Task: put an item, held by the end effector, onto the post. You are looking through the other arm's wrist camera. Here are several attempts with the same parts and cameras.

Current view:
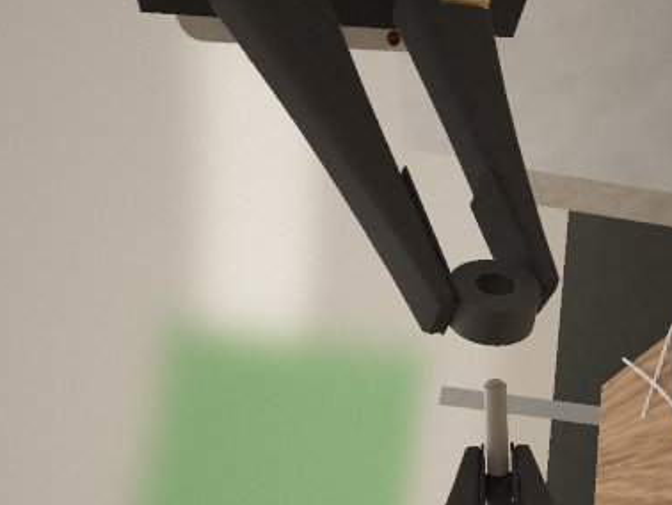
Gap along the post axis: 19.7 mm

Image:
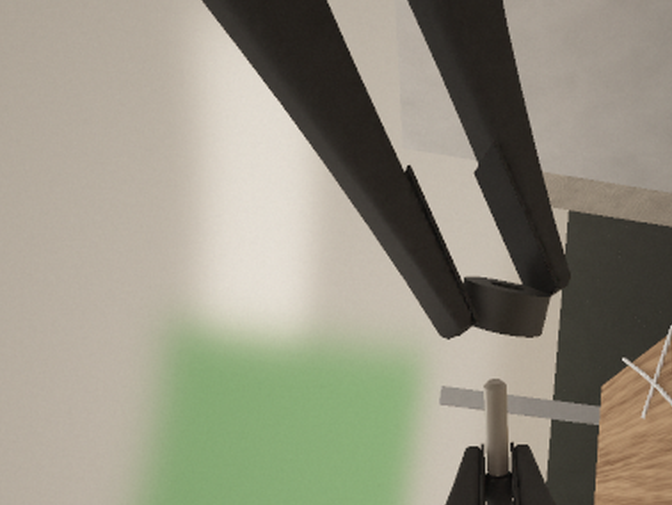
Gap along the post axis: 17.0 mm

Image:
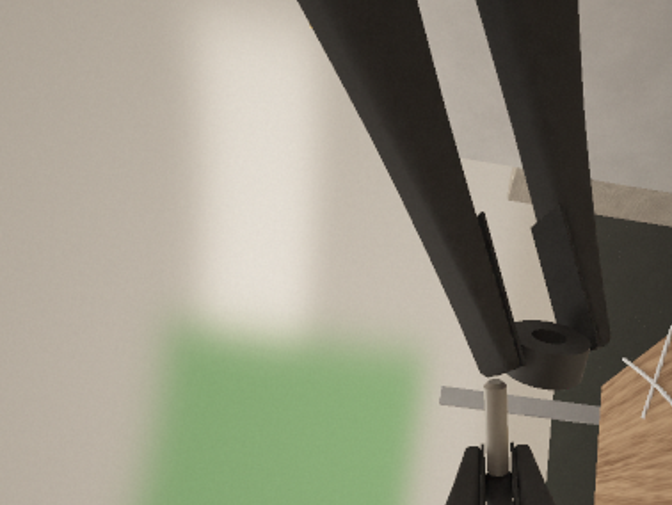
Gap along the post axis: 2.5 mm

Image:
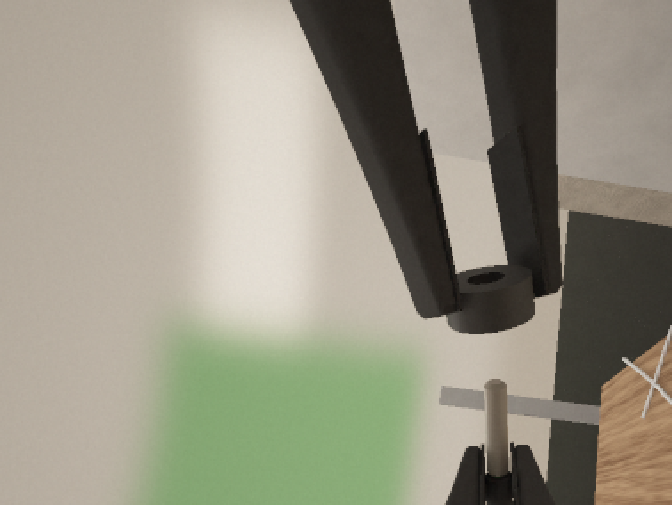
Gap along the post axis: 19.9 mm

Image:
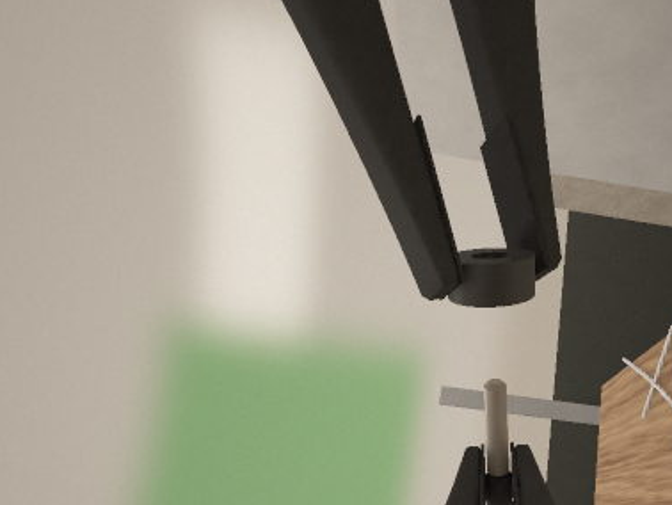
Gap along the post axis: 24.6 mm

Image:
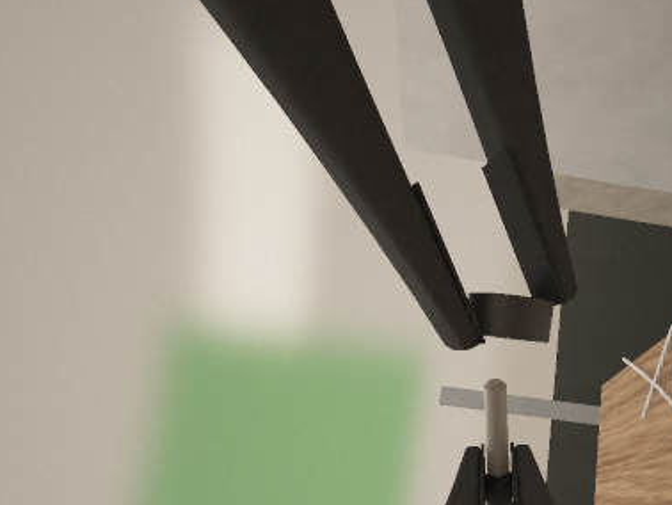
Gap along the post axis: 13.1 mm

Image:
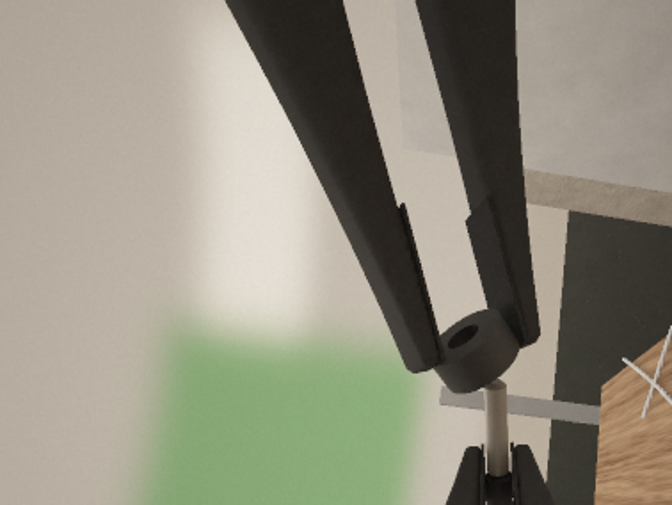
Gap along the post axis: 5.8 mm

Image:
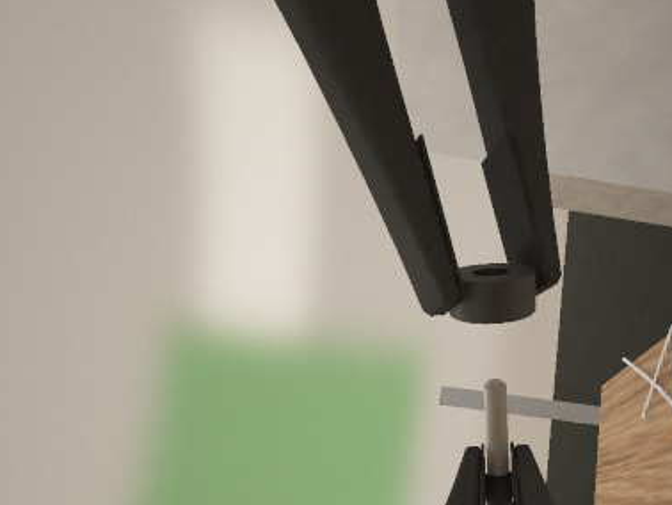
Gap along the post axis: 20.4 mm
